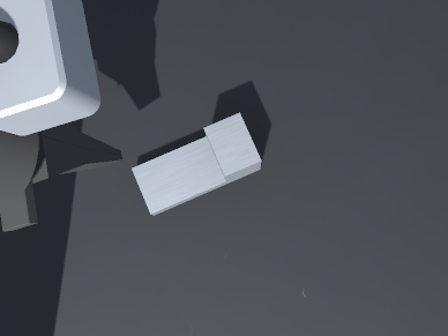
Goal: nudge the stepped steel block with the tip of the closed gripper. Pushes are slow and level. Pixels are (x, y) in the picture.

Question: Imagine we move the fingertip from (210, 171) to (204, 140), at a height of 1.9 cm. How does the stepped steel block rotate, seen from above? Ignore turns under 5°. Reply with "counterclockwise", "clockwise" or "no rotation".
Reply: no rotation
